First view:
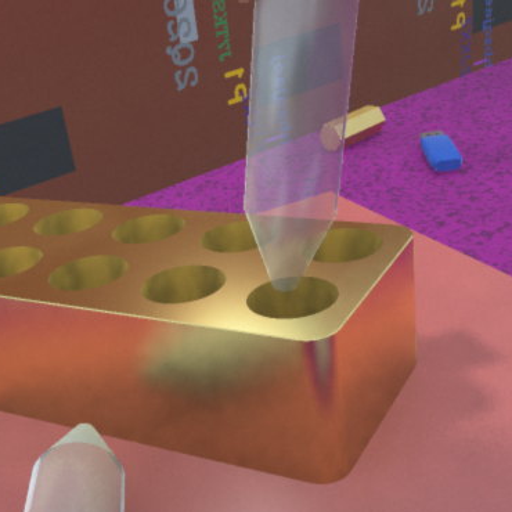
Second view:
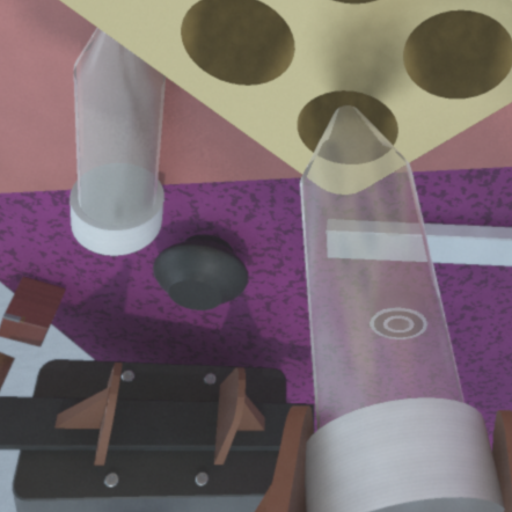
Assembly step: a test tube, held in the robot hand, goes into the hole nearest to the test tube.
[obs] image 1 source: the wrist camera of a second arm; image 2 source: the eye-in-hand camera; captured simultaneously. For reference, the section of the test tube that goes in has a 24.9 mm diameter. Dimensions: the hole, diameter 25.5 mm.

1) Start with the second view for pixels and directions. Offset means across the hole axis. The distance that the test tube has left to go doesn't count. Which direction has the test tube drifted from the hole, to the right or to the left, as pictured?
It has drifted to the left.

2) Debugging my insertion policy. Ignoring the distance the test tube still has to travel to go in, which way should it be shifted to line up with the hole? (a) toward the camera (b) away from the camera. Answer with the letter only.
b

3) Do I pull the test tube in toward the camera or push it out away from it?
Push it out away from the camera, 5 mm.

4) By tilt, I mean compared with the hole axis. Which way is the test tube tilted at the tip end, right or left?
Left

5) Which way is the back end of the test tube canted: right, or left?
It's canted right.

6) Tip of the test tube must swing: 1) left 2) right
2
